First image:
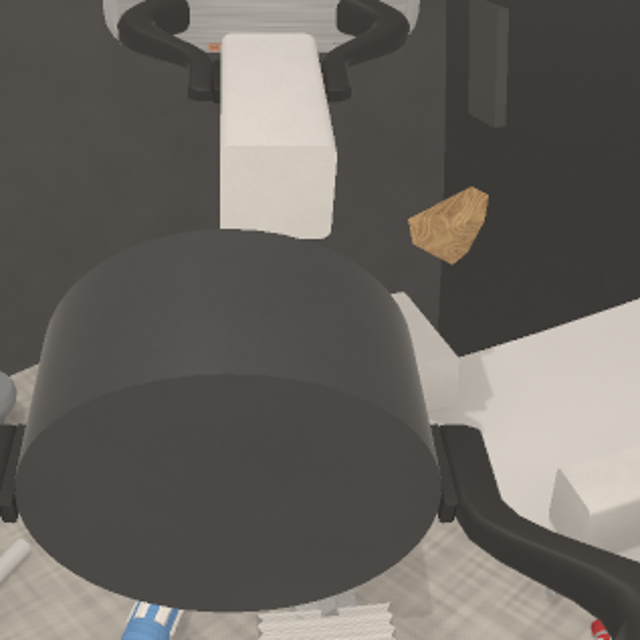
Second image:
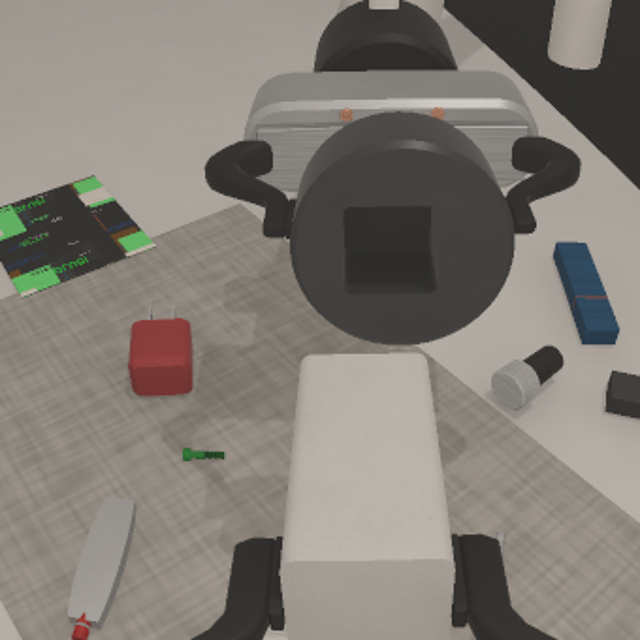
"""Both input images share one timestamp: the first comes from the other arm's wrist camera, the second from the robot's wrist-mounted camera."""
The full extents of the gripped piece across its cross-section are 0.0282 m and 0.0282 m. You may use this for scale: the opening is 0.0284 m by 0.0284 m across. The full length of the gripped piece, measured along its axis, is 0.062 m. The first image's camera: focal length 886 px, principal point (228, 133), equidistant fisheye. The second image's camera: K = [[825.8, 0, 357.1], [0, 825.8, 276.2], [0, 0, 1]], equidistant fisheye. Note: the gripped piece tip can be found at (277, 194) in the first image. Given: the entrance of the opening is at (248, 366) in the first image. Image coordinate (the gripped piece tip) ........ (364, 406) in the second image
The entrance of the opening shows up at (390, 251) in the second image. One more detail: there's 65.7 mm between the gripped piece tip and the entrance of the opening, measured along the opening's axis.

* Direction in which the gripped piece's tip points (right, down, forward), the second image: [0.00, -0.45, 0.89]
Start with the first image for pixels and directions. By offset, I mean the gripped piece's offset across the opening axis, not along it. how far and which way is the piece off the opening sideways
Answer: 8 mm right
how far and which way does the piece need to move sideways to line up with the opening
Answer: 8 mm left
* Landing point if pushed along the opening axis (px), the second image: (362, 277)
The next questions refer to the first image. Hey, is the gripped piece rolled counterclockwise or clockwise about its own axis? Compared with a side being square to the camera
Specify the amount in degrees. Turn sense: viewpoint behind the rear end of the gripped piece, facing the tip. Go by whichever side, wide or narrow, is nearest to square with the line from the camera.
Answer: Counterclockwise, 5 deg
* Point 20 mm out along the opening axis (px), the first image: (246, 293)
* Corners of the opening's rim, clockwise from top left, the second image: (341, 207), (440, 205), (437, 293), (343, 295)
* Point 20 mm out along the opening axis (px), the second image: (393, 282)
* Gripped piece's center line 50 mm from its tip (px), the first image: (269, 94)
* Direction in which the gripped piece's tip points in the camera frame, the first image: [0.00, 0.52, -0.85]
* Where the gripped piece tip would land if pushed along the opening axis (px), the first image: (292, 396)
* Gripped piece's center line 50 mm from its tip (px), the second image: (367, 565)
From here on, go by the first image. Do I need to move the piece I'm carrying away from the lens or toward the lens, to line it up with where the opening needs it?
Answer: I need to move it toward the lens.
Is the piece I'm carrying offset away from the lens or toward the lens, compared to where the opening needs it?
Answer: It's offset away from the lens.
